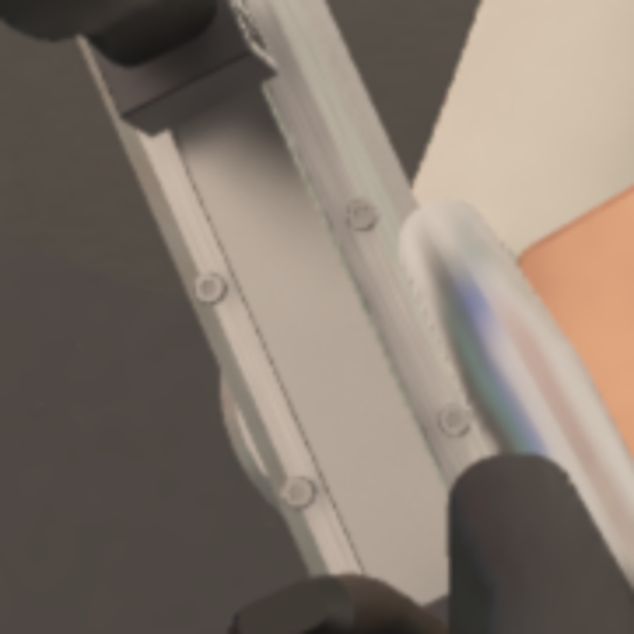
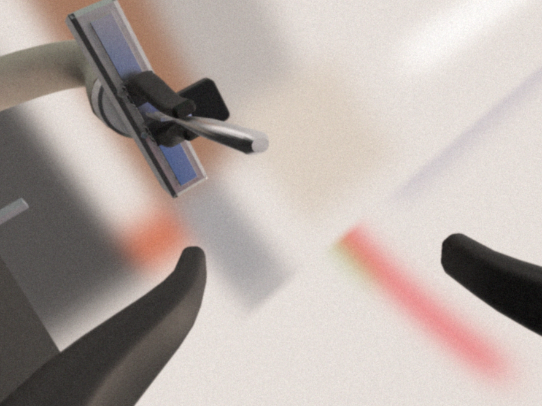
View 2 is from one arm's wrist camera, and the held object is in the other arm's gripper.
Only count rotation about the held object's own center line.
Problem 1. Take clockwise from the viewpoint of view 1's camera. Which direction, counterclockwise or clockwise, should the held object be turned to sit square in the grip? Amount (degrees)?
20° clockwise
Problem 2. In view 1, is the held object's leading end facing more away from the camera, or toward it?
Away
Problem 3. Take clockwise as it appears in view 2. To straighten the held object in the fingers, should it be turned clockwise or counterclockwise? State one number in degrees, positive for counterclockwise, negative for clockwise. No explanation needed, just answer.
20
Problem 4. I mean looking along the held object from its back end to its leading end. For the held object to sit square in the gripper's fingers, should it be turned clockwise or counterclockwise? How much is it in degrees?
20° clockwise
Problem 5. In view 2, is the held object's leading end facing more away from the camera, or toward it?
Toward
